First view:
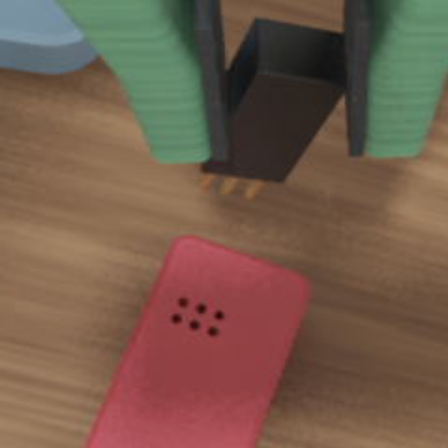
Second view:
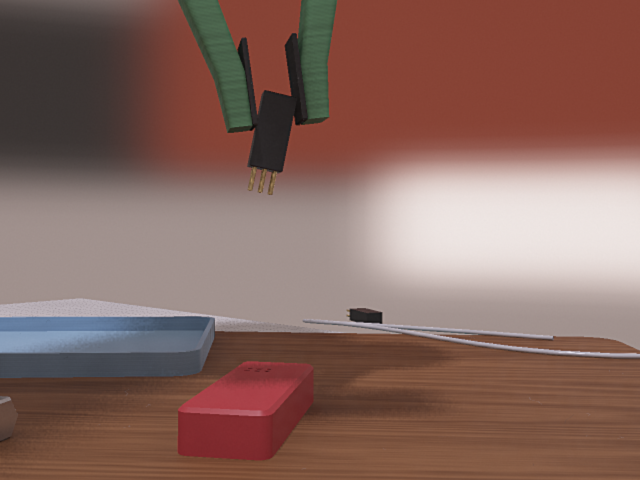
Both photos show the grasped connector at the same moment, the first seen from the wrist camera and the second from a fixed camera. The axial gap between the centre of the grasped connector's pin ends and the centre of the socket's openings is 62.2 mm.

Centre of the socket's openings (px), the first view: (198, 316)
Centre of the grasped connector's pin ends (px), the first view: (225, 180)
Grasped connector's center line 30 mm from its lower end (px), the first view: (292, 68)
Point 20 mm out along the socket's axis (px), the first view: (205, 270)
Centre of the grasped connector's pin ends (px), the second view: (259, 192)
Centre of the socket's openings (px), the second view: (258, 369)
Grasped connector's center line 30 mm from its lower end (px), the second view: (277, 107)
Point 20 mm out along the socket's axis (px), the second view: (258, 313)
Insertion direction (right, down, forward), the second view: [-0.01, 1.00, 0.02]
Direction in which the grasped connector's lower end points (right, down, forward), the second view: [-0.20, 0.98, -0.01]
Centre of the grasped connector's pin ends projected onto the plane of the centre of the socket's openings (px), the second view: (258, 372)
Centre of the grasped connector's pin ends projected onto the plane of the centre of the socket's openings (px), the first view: (196, 343)

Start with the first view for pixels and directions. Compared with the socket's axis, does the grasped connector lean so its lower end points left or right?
Left

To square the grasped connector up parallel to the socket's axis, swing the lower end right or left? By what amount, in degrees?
Right, 11°

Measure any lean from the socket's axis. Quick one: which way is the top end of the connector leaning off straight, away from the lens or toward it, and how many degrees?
Away from the lens, 2°

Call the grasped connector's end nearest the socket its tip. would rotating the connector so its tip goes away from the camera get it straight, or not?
yes

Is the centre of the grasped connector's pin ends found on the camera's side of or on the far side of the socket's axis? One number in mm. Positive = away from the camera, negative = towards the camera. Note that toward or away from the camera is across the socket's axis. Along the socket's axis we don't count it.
-5.3

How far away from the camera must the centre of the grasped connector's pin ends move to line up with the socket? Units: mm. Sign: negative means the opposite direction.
5.3

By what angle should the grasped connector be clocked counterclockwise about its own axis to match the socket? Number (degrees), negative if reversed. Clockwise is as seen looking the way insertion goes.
-21

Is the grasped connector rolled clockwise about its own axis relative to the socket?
No

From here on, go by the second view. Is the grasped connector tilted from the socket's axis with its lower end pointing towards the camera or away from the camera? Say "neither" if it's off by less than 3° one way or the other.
neither

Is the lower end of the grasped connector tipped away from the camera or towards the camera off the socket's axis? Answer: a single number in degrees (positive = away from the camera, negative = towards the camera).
-1
